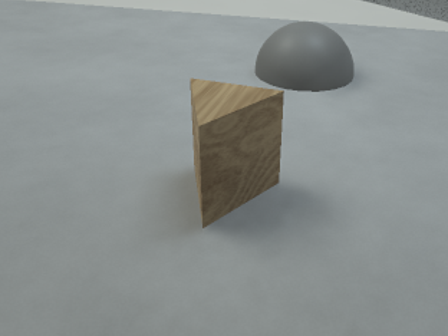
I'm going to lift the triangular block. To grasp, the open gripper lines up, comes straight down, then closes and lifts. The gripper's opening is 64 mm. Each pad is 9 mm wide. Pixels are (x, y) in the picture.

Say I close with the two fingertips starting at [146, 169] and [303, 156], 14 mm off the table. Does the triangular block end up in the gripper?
Yes
